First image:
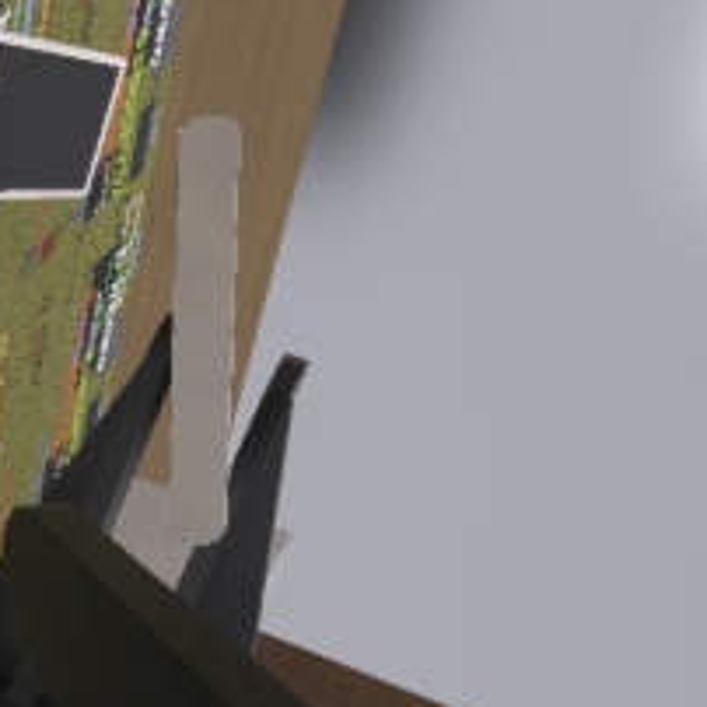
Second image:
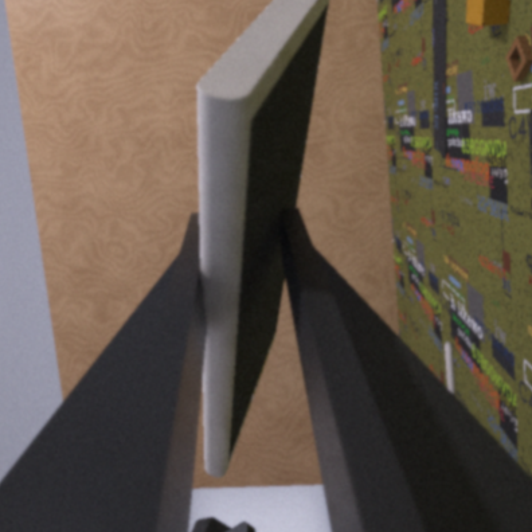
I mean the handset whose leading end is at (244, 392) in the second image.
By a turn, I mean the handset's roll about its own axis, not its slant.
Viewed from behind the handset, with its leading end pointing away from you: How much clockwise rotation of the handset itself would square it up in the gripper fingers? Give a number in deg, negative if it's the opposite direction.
-21.9
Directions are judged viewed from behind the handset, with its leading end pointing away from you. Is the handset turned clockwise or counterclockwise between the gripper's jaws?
clockwise
